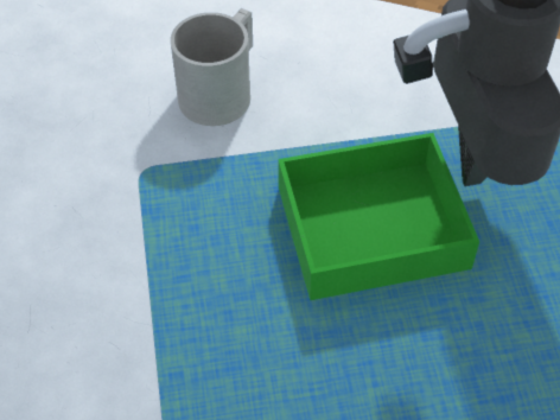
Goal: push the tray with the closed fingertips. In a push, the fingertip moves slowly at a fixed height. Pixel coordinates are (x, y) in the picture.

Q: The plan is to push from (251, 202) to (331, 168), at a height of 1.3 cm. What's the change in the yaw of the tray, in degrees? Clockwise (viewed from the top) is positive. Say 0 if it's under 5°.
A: 26
